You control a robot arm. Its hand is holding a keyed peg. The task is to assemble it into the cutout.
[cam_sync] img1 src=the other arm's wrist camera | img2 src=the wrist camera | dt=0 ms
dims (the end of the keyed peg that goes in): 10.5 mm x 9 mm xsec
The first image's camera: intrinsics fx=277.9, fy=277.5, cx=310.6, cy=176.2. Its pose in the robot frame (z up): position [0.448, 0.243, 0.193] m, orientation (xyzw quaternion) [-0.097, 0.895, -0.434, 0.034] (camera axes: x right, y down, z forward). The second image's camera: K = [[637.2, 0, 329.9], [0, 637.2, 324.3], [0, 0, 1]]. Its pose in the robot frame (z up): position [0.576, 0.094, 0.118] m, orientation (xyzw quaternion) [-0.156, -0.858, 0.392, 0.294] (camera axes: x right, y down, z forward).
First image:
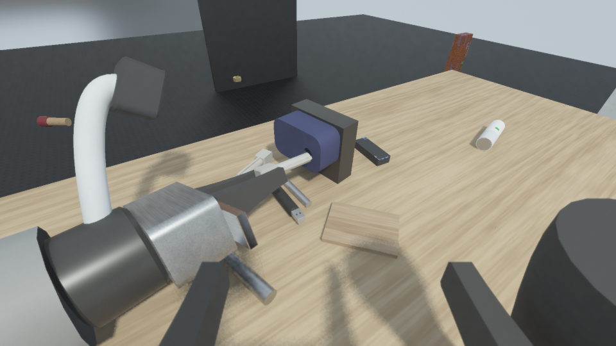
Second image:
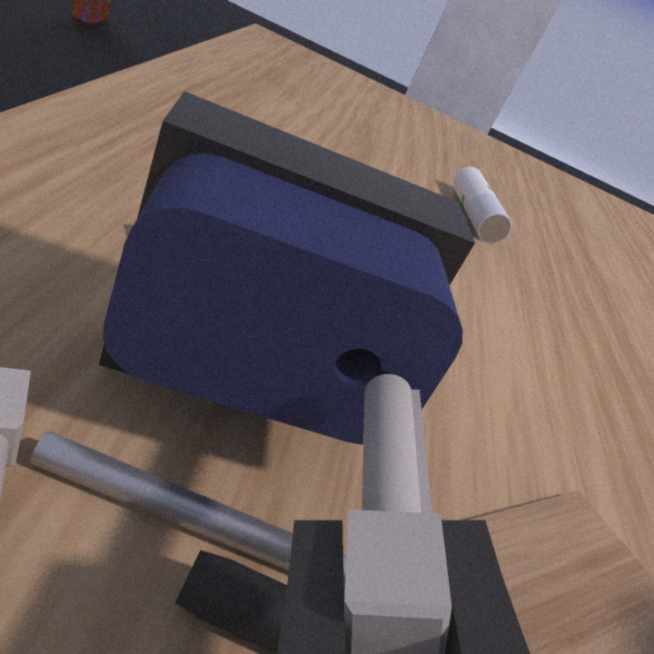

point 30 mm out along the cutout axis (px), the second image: (365, 483)
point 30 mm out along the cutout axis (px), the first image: (283, 165)
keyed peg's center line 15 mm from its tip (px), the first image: (295, 162)
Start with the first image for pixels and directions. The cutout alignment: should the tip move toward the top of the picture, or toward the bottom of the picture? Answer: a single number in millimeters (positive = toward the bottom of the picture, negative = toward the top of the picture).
-4
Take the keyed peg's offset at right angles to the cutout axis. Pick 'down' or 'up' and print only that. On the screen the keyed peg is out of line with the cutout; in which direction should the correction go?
up
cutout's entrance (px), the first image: (307, 152)
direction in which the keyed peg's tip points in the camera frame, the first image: [0.76, -0.35, 0.55]
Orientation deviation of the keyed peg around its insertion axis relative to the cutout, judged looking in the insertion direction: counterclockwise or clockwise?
counterclockwise
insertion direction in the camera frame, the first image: [0.70, -0.43, 0.57]
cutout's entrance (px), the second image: (358, 367)
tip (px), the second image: (387, 391)
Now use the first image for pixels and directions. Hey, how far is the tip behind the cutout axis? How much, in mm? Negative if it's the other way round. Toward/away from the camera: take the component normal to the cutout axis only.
-4
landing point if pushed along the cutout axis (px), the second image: (386, 376)
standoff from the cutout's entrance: 5 mm
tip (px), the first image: (308, 157)
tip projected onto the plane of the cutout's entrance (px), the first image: (311, 154)
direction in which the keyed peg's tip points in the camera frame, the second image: [0.06, -0.49, 0.87]
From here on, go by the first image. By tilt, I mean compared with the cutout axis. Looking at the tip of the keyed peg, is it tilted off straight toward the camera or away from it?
Toward
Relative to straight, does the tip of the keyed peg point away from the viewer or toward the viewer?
toward
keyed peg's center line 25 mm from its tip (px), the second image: (390, 483)
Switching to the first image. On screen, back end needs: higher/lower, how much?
Lower, 6°
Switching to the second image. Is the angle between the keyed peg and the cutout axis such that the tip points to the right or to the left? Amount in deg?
right, 3 degrees
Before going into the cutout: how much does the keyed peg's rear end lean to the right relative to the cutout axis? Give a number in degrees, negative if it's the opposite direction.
-3
